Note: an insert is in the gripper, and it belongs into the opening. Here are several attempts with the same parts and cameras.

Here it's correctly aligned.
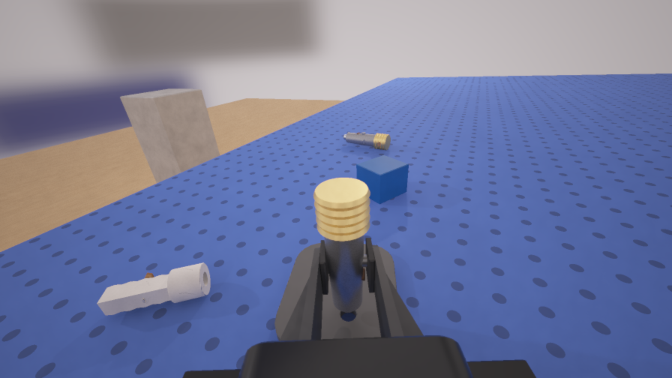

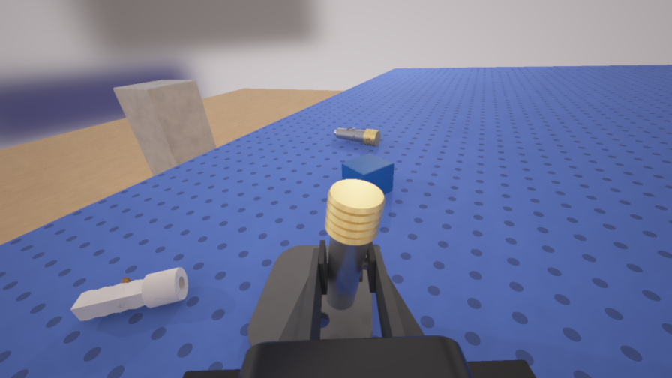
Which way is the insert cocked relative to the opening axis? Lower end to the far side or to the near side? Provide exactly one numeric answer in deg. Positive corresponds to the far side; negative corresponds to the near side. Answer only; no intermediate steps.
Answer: +2.5

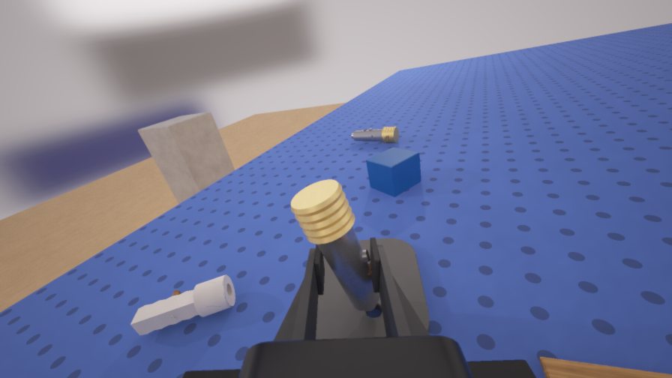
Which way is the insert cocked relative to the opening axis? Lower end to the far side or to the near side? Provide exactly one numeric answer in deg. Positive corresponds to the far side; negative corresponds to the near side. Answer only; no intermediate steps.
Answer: -1.5

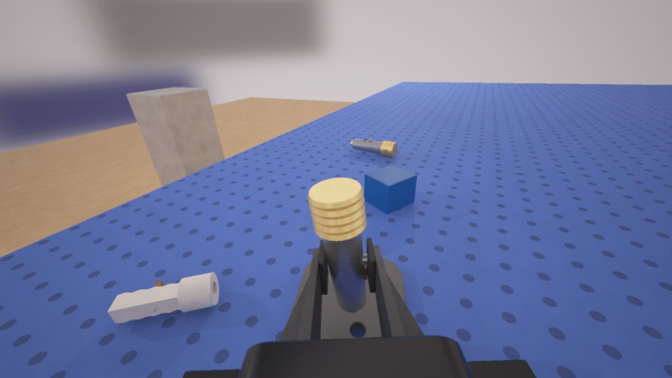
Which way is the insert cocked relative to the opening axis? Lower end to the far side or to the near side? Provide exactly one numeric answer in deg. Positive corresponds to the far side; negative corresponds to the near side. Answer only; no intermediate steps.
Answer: +0.1

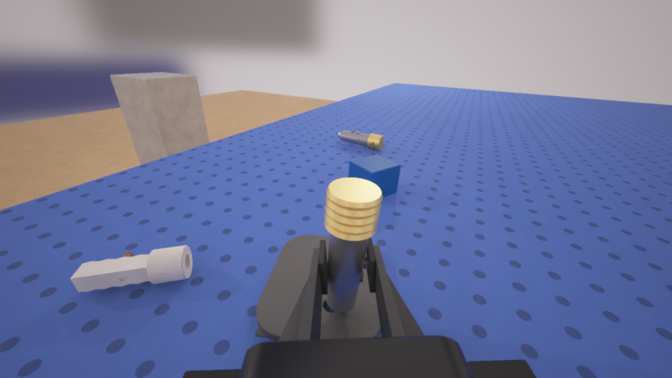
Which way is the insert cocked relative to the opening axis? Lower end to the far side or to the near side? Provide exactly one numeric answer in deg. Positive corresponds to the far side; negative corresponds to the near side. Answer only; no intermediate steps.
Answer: -0.2

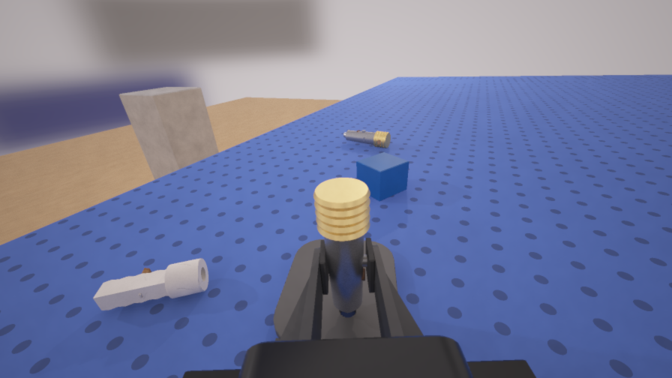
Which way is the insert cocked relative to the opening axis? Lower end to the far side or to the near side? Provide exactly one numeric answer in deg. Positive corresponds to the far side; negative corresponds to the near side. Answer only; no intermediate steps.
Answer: 0.0

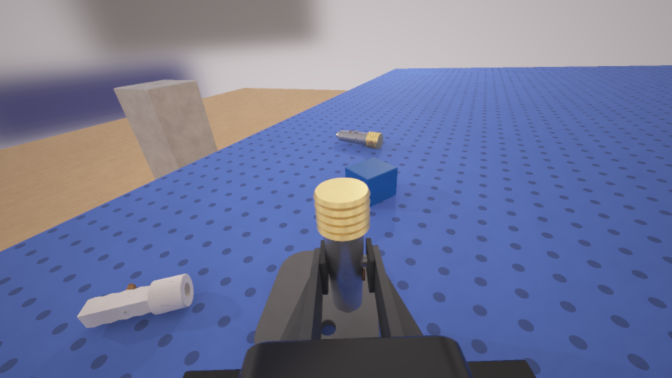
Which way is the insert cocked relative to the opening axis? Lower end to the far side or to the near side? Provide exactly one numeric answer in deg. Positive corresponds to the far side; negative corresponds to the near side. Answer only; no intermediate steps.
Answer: -2.1

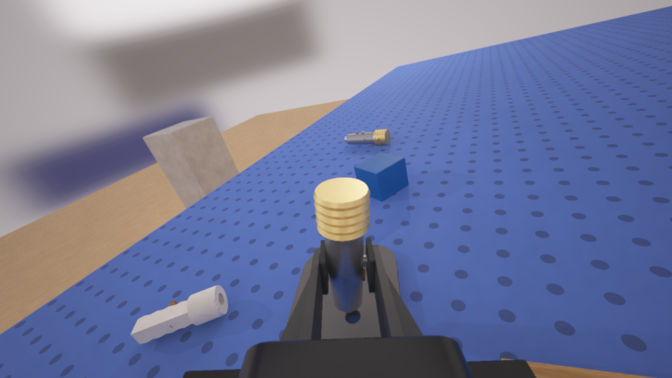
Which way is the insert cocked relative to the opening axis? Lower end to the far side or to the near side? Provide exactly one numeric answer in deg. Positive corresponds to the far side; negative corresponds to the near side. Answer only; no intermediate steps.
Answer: +2.7
